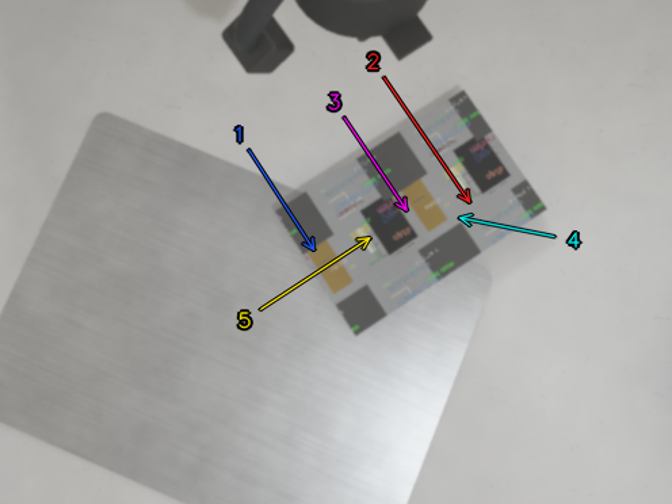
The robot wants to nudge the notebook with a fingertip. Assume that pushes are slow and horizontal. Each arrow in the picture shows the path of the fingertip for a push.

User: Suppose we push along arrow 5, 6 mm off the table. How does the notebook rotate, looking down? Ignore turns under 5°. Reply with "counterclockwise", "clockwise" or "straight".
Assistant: straight
